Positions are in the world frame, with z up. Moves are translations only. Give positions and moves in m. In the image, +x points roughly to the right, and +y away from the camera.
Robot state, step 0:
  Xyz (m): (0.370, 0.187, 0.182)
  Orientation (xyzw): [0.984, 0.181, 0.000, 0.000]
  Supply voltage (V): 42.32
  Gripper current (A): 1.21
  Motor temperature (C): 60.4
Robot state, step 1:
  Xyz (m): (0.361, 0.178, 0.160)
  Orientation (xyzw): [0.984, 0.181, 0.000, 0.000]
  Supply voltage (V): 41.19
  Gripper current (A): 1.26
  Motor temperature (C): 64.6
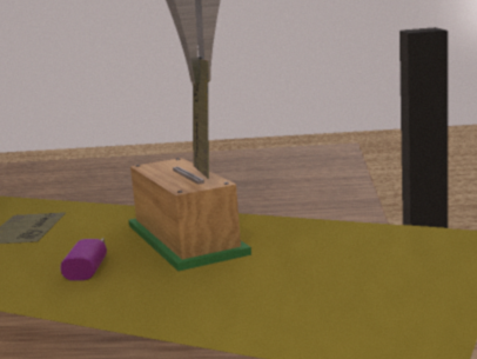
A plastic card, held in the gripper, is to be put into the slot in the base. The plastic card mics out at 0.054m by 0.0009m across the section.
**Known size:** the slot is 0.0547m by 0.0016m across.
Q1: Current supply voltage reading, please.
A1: 41.19 V
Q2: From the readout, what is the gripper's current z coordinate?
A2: 0.160
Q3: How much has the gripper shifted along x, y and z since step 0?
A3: (-0.009, -0.009, -0.022)
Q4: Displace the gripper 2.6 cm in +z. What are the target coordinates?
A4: (0.361, 0.178, 0.186)
